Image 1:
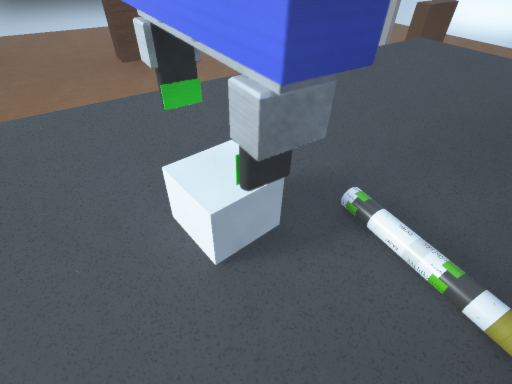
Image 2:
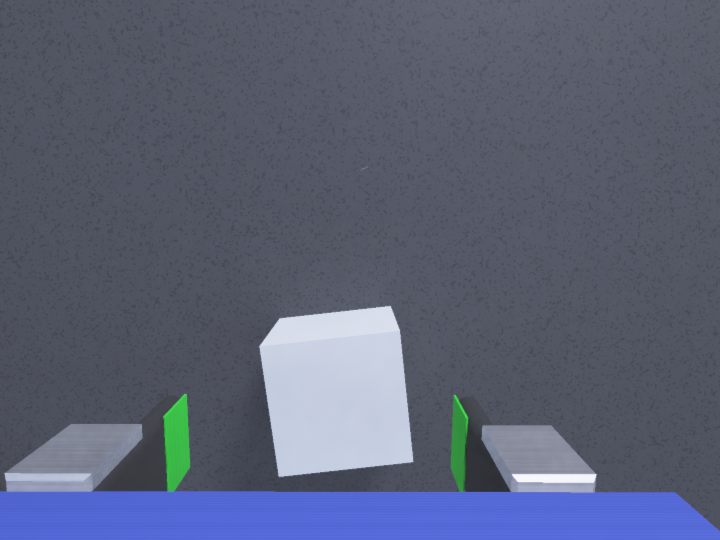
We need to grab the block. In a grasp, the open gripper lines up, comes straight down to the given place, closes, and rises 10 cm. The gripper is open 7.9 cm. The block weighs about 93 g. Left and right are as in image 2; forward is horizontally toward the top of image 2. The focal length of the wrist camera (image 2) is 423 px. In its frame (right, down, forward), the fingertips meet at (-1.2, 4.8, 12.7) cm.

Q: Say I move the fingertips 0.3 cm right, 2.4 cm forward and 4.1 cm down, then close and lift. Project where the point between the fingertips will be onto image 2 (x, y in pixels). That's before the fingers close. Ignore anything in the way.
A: (337, 319)

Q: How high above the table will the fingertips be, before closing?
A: 2.7 cm

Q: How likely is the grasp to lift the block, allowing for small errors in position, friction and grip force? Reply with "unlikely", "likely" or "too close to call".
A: likely

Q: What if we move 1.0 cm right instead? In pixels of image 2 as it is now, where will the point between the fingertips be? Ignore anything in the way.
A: (354, 431)

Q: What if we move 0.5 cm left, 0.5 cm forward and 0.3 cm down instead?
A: (304, 410)
